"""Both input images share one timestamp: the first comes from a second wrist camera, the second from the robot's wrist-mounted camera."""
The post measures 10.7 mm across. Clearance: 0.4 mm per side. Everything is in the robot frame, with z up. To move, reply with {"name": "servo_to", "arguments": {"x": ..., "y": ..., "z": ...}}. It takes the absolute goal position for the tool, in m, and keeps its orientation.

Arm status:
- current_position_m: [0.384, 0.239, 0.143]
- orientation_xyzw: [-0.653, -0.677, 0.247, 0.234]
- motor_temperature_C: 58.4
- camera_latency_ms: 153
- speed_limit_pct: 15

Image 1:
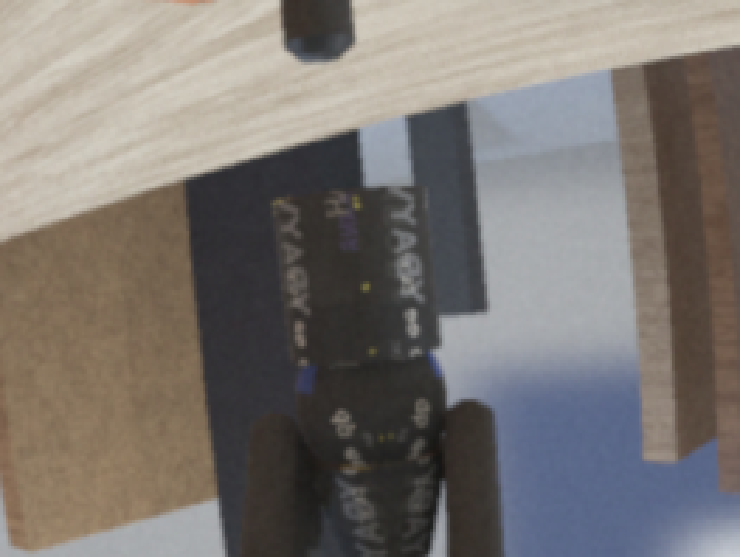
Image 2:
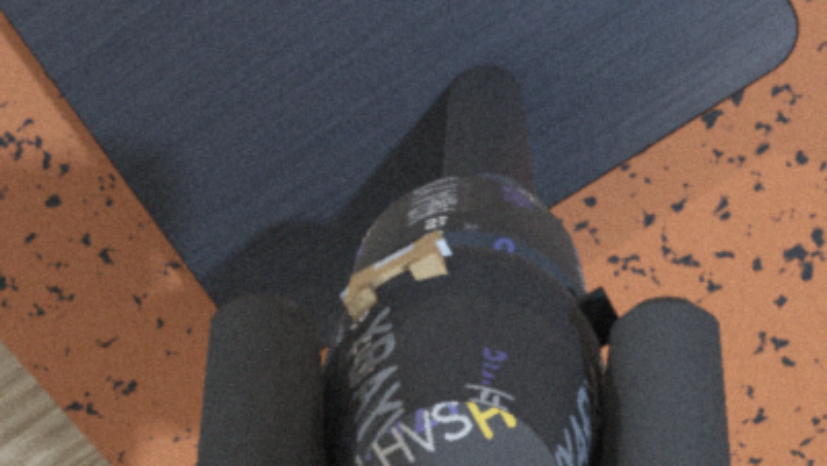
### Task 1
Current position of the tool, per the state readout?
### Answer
[0.384, 0.239, 0.143]
